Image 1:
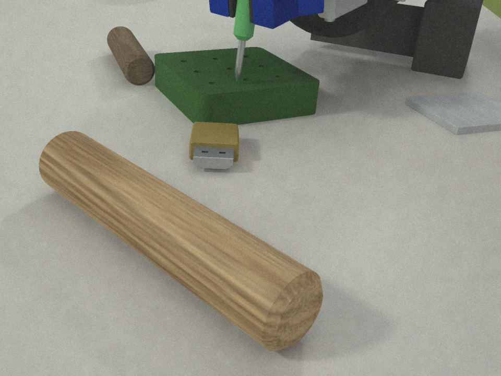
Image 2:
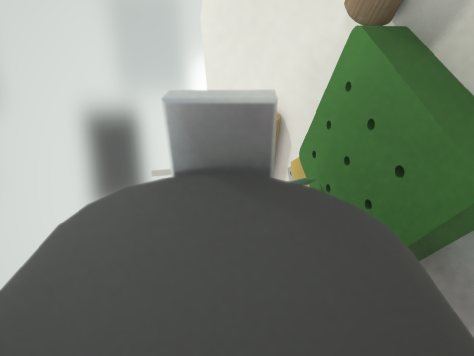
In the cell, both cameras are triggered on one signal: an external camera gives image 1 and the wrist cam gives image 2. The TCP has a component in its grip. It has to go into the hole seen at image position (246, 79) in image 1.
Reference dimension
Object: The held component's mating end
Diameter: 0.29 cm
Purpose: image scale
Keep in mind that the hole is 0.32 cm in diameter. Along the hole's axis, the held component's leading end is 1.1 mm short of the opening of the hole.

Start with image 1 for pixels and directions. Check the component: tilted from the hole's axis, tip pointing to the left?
yes

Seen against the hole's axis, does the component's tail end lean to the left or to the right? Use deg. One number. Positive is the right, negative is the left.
4

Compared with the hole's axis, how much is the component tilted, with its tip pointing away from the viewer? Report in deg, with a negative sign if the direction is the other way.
-4

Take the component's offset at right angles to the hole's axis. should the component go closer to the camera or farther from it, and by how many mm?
farther from the camera, 6.5 mm

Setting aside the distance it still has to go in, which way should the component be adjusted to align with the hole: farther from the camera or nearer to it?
Farther
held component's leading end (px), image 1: (236, 81)
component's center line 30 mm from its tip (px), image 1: (246, 8)
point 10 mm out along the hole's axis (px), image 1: (248, 57)
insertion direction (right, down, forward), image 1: [-0.07, 0.87, 0.48]
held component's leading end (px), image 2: (316, 179)
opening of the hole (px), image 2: (328, 188)
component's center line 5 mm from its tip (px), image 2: (304, 181)
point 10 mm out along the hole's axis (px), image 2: (302, 191)
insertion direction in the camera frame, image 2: [0.98, -0.08, 0.19]
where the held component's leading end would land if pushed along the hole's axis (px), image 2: (318, 179)
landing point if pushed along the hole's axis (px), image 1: (236, 83)
